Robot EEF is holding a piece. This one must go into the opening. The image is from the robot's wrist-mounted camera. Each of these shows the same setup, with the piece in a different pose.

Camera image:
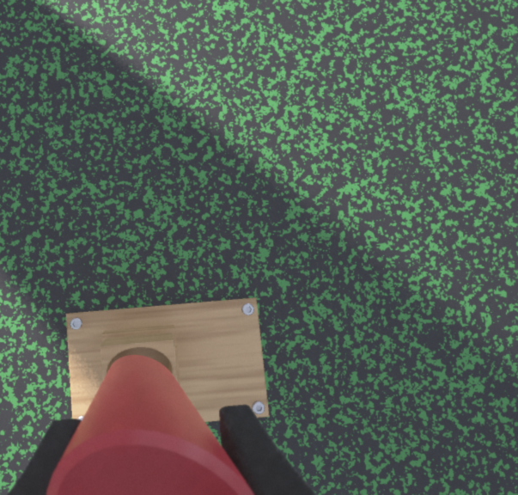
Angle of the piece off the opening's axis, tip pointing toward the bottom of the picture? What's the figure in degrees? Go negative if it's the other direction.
7
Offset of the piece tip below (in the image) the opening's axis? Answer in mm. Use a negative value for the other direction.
-2.8

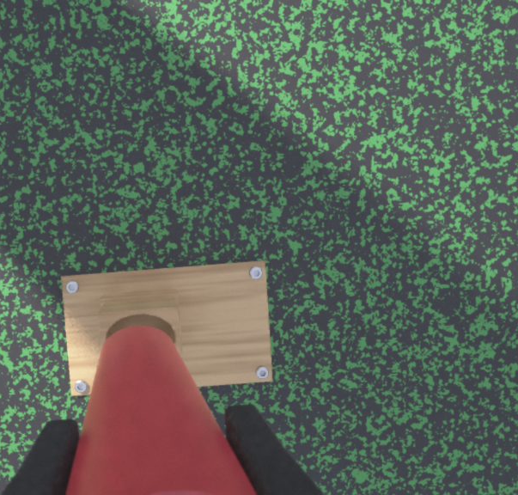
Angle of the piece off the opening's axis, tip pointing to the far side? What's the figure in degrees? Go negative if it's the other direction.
4
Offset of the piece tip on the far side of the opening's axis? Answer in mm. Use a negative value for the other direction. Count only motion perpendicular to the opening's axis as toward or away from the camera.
-0.7

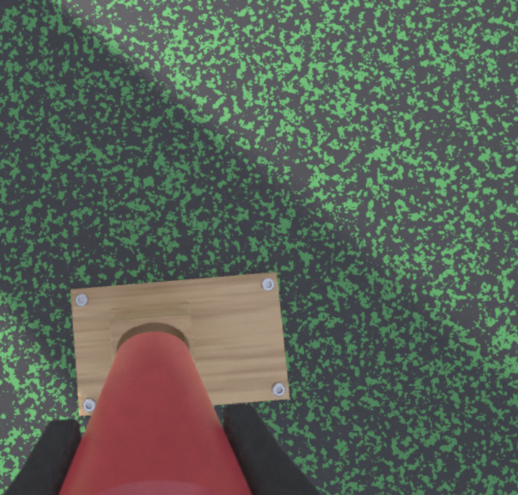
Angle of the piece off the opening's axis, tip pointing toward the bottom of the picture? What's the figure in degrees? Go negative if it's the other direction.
0
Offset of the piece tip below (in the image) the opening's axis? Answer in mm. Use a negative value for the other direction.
0.0

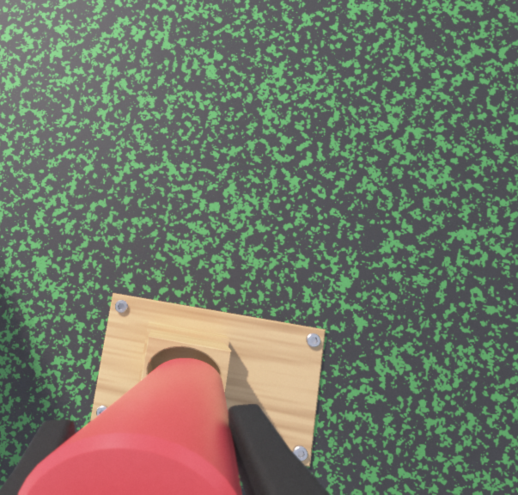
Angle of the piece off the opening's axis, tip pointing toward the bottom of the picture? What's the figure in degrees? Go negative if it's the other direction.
6
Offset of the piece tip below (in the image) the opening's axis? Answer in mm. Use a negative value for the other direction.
1.0

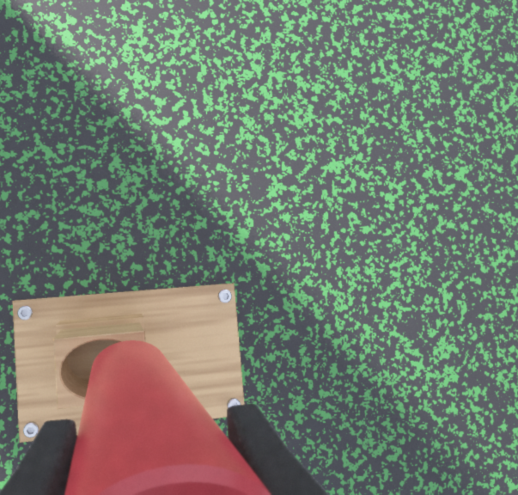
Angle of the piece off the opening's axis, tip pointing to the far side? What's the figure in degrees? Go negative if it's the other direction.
2
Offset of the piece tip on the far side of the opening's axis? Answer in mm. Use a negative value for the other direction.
-0.4

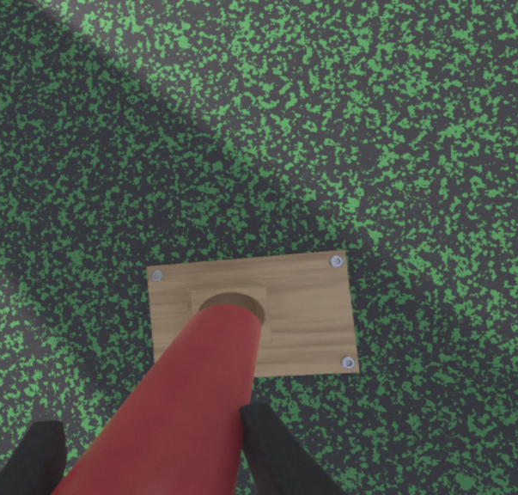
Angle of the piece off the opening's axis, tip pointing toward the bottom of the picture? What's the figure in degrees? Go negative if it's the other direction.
-9
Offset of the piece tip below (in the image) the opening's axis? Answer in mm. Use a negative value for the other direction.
0.4
